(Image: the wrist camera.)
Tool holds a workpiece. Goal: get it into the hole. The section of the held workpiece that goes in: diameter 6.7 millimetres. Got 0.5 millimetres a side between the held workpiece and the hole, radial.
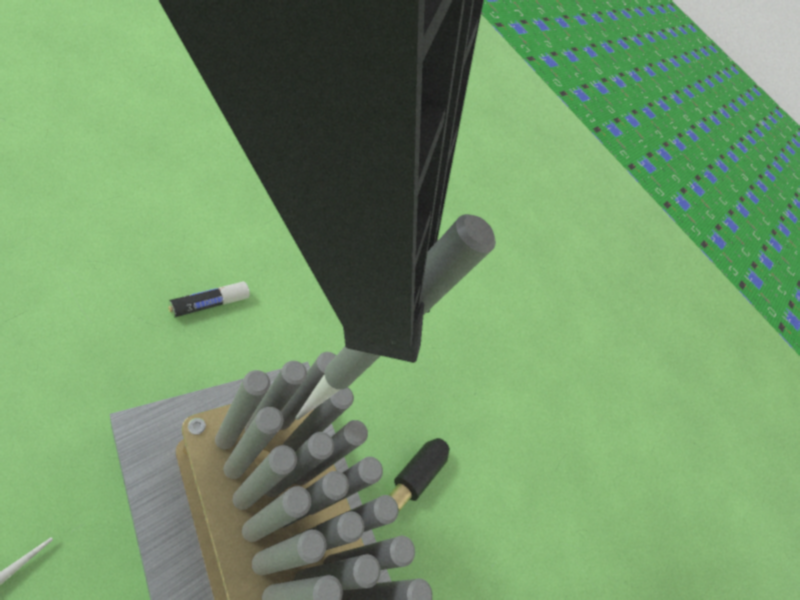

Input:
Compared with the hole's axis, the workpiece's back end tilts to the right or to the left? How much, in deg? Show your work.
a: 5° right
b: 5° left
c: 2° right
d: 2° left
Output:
Tip at x=297, y=418
50 mm back along its center line: x=356, y=357
If it were straight, that would be at x=349, y=359
The difference has a component of 7.2 px to the right
At about 3.79 px/mm, that's 7.2 / 3.79 = 1.9 mm
Its back end leans asin(1.9 / 50) = 2° that way, so its tip points to the left
Answer: c
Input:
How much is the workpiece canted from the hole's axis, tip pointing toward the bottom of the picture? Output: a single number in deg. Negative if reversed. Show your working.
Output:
Tip at x=297, y=418
50 mm back along its center line: x=356, y=357
If it were straight, that would be at x=349, y=359
The difference has a component of 3.2 px toward the top of the picture
At about 3.6 px/mm, that's 3.2 / 3.6 = 0.9 mm
Its back end leans asin(0.9 / 50) = 1° that way, so its tip points toward the bottom of the picture
Answer: +1
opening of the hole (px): x=263, y=458
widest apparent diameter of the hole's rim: 19 px
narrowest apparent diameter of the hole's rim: 18 px
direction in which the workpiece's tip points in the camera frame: [-0.45, 0.49, 0.75]
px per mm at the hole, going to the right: 2.4
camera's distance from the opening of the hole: 22.4 cm
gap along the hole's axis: 56.0 mm
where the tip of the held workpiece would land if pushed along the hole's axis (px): x=262, y=457
